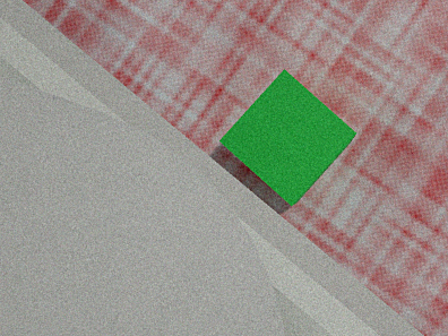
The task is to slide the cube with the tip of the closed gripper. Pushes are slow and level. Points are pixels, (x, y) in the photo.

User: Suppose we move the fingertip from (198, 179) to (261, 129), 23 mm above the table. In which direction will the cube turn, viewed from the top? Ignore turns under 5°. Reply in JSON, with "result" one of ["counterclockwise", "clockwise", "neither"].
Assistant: {"result": "clockwise"}

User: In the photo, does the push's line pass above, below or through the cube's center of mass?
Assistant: Above it

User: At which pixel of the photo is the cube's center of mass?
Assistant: (291, 142)

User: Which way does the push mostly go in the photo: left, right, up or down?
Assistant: right
